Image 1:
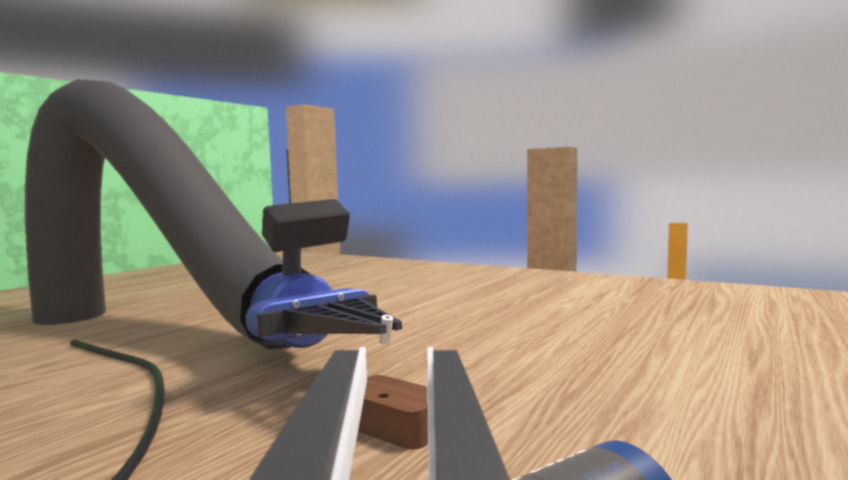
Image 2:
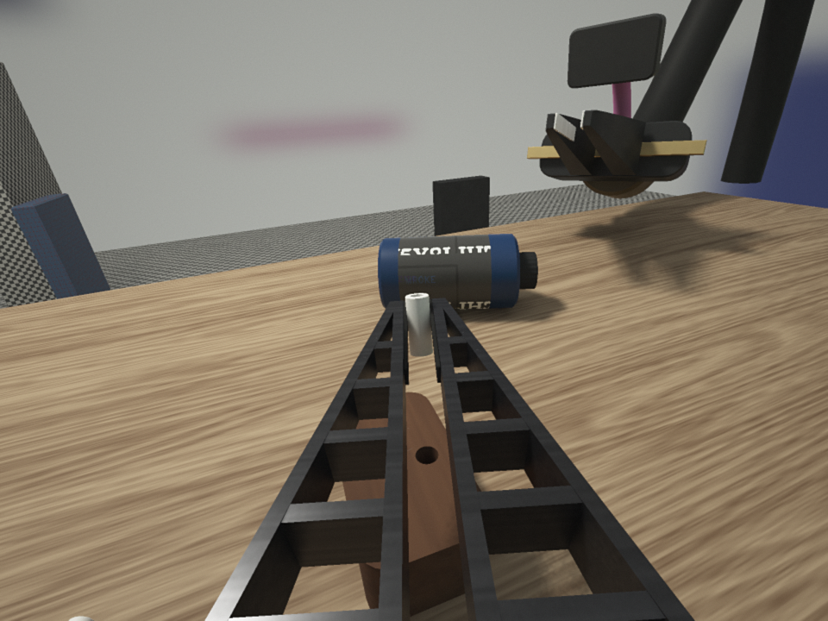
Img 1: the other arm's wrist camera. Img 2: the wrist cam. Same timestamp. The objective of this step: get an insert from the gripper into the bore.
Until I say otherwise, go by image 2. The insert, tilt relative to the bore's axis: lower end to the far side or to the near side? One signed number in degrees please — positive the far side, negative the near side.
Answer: -14
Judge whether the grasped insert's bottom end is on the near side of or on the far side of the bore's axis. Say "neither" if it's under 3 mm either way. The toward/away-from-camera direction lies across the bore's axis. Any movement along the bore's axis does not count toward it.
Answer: far side
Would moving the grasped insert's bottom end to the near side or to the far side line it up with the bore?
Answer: near side
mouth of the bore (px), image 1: [383, 395]
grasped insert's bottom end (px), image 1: [384, 342]
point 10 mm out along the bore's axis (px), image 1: [382, 379]
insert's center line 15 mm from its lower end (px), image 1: [387, 318]
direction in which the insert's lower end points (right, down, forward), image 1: [-0.13, 0.95, 0.28]
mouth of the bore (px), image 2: [426, 455]
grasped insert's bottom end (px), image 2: [421, 352]
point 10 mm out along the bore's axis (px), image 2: [425, 429]
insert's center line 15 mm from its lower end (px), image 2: [417, 297]
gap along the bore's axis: 33.2 mm
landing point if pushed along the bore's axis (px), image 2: [427, 445]
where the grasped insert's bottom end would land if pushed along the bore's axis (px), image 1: [386, 398]
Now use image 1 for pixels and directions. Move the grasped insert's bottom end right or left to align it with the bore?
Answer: left
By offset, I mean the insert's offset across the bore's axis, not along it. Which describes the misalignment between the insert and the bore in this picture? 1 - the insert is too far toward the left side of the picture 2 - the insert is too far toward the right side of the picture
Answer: 2
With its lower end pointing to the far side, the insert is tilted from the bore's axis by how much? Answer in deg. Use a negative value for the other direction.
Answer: +11
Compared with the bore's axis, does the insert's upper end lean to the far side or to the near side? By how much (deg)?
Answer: near side, 11°
